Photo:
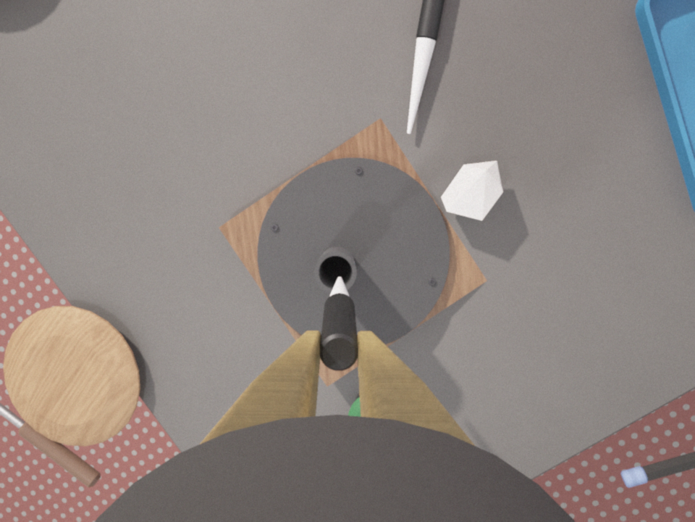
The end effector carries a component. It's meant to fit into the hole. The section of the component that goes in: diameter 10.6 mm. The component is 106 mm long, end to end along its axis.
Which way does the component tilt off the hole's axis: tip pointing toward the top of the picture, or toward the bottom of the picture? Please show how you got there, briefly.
Tip at [339, 279]
50 mm back along its center line: [339, 305]
If it were straight, that would be at [338, 291]
The difference has a component of 14.9 px toward the bottom of the picture
At about 2.51 px/mm, that's 14.9 / 2.51 = 5.9 mm
Its tail end leans asin(5.9 / 50) = 7° that way, so its tip points toward the top of the picture
=> up
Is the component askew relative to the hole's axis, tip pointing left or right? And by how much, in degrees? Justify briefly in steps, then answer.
Tip at [339, 279]
50 mm back along its center line: [339, 305]
If it were straight, that would be at [338, 291]
The difference has a component of 0.5 px right
At about 2.52 px/mm, that's 0.5 / 2.52 = 0.2 mm
Its tail end leans asin(0.2 / 50) = 0° that way
=> 0°
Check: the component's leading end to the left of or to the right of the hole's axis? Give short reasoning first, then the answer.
Tip at [339, 279], hole at [335, 272]
Gap along the axis ≈ 8.9 mm
Pushed straight in, it lands at [339, 277]
Its miss has a component of 4.4 px right
Scale that way ≈ 2.02 px/mm
Offset = 4.4 / 2.02 = 2.2 mm
=> right
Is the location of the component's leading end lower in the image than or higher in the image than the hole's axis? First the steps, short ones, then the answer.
Tip at [339, 279], hole at [335, 272]
Gap along the axis ≈ 8.9 mm
Pushed straight in, it lands at [339, 277]
Its miss has a component of 4.8 px toward the bottom of the picture
Scale that way ≈ 2.02 px/mm
Offset = 4.8 / 2.02 = 2.4 mm
=> lower
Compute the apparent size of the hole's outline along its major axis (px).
33 px
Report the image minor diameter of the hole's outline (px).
33 px
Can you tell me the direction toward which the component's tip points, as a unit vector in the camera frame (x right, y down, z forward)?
[-0.01, -0.18, 0.98]
